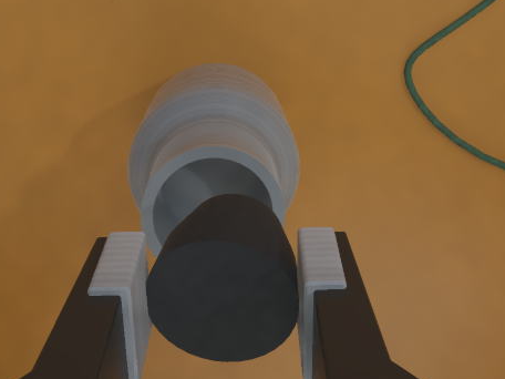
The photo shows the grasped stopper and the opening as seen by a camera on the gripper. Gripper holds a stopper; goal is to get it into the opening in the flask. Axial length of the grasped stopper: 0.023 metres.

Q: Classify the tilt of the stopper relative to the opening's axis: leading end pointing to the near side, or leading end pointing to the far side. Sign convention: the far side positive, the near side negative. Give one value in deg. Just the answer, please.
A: -14
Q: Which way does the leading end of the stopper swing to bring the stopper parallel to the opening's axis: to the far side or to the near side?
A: far side
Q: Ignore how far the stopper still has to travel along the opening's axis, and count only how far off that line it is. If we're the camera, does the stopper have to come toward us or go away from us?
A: away from us
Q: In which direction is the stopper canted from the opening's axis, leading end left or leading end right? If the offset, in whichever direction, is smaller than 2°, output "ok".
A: right
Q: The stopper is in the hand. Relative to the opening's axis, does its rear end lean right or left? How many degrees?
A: left, 9°
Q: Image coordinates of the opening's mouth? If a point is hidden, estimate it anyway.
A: (213, 215)
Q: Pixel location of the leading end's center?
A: (235, 234)
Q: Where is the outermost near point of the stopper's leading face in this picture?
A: (233, 193)
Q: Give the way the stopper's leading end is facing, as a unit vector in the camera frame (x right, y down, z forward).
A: [0.08, -0.38, 0.92]
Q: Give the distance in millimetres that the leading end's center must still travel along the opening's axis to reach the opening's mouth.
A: 13.5 mm
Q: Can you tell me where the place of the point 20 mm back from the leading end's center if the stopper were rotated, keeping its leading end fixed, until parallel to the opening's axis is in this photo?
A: (237, 275)
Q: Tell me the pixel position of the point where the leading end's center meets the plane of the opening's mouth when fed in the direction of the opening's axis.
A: (234, 212)
